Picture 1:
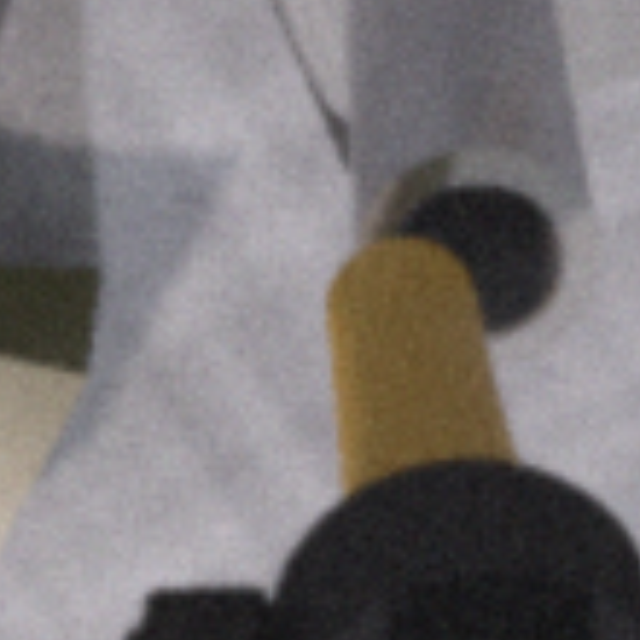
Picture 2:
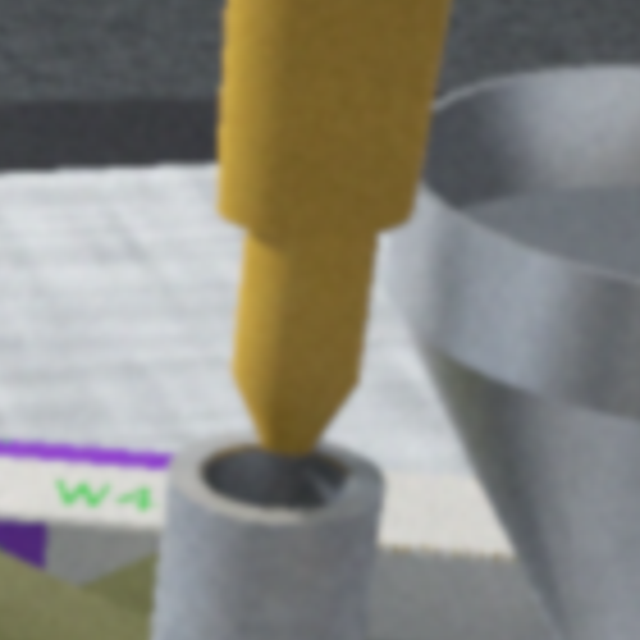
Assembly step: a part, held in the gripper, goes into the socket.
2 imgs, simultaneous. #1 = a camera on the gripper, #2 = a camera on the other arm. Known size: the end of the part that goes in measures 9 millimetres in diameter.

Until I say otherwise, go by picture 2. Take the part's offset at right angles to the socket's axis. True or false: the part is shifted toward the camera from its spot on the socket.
False

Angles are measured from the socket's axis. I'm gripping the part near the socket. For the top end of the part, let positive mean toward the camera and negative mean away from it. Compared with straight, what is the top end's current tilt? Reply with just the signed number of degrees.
3.3
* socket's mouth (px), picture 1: (477, 261)
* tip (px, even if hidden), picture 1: (392, 269)
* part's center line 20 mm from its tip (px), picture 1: (423, 426)
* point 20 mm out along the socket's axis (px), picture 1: (494, 419)
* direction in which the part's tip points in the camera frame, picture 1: [-0.07, -0.45, 0.89]
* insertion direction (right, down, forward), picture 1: [-0.01, -0.46, 0.89]
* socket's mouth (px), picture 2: (276, 476)
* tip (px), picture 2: (287, 442)
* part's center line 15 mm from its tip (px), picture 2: (312, 233)
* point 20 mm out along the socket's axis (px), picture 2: (311, 182)
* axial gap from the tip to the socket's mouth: 0.3 mm
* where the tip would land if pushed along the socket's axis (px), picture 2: (287, 446)
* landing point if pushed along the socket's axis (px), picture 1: (392, 267)

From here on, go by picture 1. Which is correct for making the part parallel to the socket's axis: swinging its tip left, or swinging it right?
right

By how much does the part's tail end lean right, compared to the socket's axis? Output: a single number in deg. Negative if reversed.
3.4
